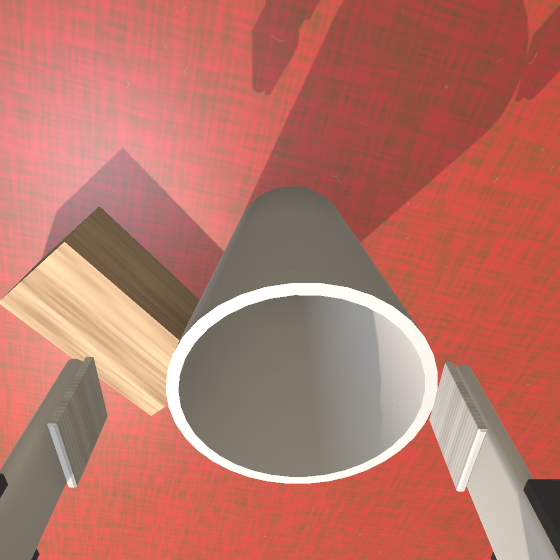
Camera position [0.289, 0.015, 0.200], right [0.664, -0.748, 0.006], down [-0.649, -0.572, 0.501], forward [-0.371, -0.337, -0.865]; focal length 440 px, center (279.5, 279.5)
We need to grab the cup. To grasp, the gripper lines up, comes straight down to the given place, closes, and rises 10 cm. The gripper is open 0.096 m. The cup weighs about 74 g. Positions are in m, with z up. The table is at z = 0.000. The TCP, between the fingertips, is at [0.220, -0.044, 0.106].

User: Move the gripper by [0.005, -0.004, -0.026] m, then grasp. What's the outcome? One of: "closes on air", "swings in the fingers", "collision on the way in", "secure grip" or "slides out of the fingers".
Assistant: secure grip

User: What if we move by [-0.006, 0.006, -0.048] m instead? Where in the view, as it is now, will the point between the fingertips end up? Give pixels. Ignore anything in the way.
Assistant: [249, 299]

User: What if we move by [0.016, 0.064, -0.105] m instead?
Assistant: [185, 121]
